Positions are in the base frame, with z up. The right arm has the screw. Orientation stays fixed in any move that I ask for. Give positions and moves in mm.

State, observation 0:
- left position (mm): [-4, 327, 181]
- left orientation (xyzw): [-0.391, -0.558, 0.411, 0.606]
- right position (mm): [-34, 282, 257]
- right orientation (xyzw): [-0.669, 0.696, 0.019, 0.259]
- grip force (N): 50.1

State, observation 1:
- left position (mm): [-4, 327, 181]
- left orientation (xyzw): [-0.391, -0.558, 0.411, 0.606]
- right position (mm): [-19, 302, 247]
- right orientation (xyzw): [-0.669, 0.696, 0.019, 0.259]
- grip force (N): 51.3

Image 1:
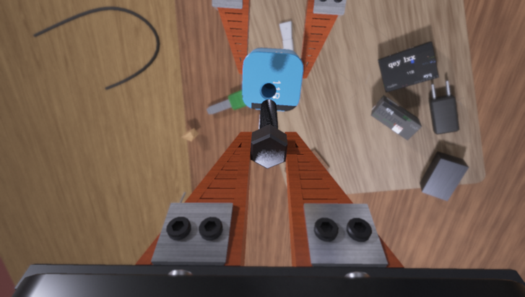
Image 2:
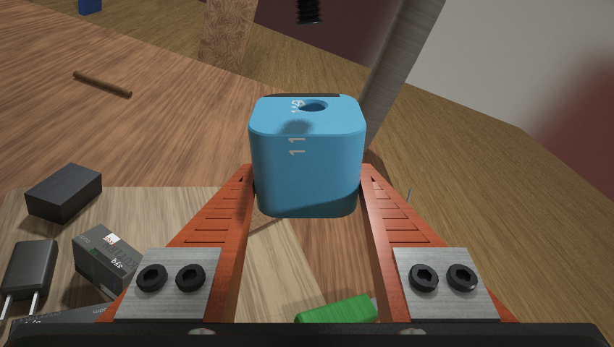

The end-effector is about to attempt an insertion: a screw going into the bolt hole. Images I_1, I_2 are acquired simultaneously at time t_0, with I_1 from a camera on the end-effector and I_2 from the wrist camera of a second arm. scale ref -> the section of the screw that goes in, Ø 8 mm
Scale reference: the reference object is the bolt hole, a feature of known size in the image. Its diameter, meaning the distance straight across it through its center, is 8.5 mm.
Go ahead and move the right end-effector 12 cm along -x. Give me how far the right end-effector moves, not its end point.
[-120, 0, 0]
